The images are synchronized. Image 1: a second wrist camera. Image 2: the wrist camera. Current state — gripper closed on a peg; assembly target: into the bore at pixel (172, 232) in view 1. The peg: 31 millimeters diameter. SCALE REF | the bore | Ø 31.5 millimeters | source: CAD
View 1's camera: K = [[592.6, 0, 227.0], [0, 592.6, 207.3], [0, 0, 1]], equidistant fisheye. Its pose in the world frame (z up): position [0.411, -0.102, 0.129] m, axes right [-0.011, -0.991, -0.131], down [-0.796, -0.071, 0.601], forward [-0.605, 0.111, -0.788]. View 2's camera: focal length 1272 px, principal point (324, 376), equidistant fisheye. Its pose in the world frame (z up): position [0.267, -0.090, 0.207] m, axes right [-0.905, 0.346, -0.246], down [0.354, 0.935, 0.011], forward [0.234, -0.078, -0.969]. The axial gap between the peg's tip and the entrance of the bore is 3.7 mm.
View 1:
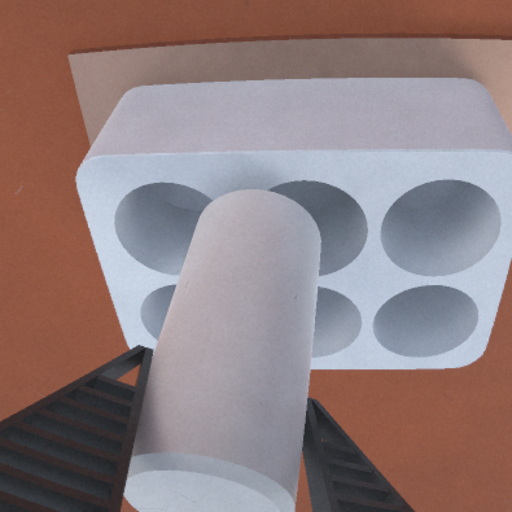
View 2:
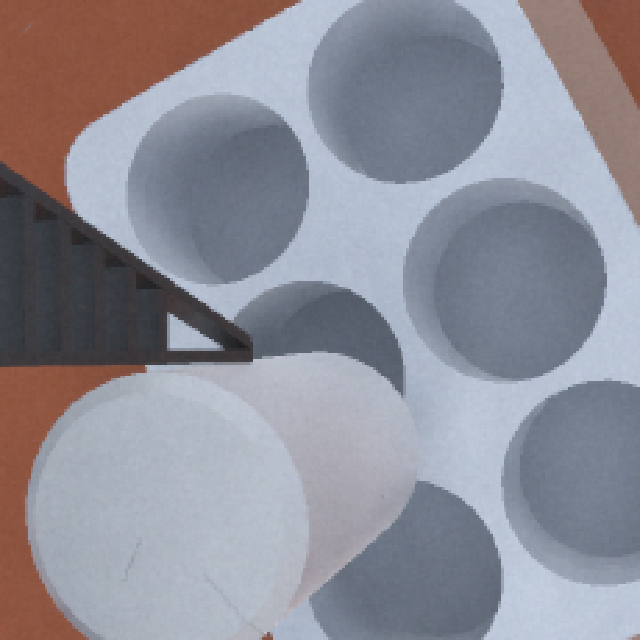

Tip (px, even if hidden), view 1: (259, 235)
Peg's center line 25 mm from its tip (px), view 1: (244, 309)
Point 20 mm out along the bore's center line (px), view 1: (155, 285)
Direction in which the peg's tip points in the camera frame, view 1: [0.17, -0.60, 0.78]
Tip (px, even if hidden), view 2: (322, 451)
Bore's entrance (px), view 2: (402, 578)
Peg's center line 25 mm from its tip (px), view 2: (279, 471)
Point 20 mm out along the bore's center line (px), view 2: (376, 601)
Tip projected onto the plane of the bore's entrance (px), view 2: (328, 450)
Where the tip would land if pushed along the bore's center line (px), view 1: (260, 226)

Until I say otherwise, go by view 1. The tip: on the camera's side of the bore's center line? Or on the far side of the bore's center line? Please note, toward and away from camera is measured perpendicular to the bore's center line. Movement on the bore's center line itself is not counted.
Camera's side

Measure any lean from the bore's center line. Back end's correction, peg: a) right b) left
a

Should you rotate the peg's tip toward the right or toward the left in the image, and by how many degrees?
Toward the left, 2°

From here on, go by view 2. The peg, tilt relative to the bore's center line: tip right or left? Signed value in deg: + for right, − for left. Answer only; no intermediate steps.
-1
